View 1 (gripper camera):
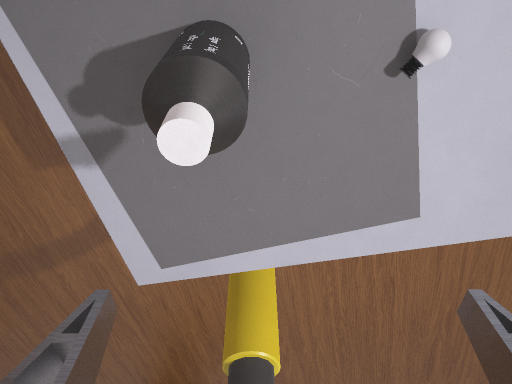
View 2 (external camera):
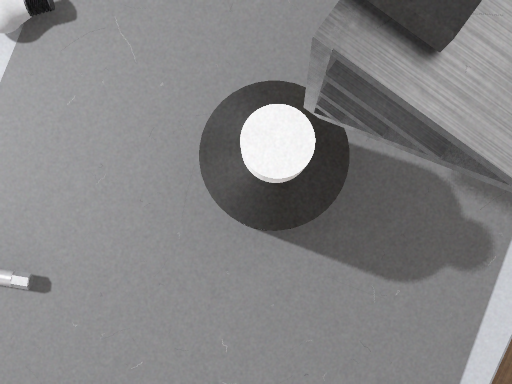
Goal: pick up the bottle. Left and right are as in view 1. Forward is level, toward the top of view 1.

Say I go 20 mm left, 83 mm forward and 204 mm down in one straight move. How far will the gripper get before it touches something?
All the way
